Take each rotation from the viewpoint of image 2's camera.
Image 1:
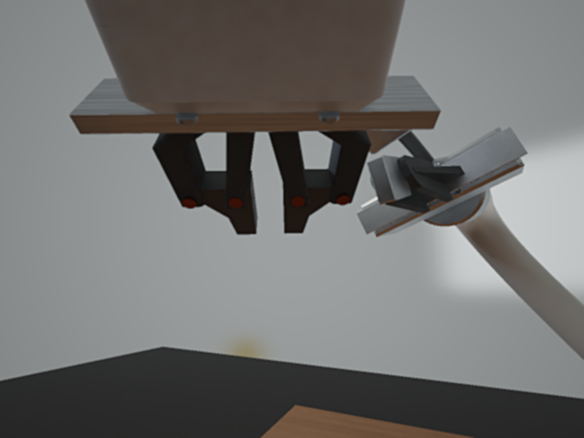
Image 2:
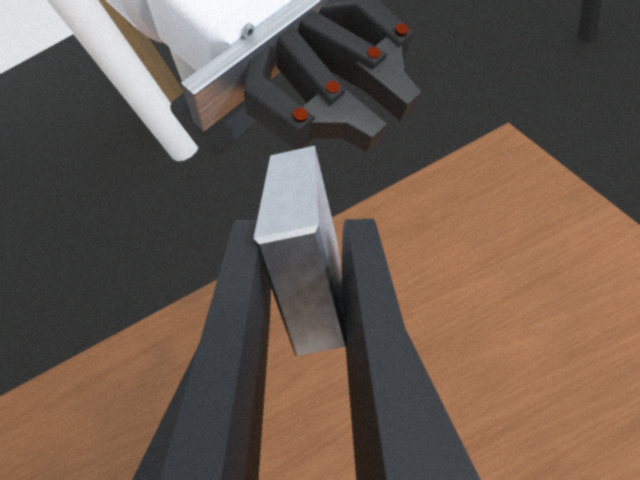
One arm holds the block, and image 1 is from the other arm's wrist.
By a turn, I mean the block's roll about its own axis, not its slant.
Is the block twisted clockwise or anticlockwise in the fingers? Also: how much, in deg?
anticlockwise, 12.7 degrees
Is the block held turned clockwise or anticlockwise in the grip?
anticlockwise
